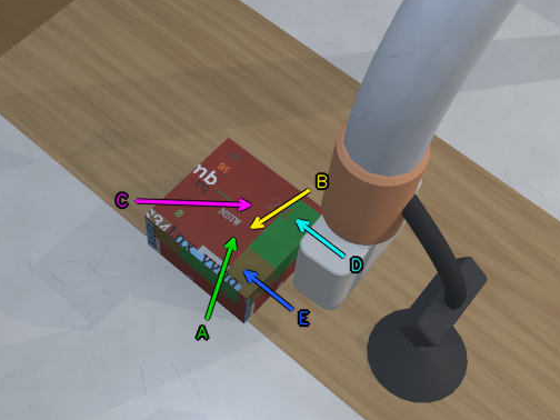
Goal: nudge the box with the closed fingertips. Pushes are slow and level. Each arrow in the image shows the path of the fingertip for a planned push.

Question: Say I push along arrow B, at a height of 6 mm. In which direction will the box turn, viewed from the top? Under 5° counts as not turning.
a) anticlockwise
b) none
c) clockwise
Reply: b
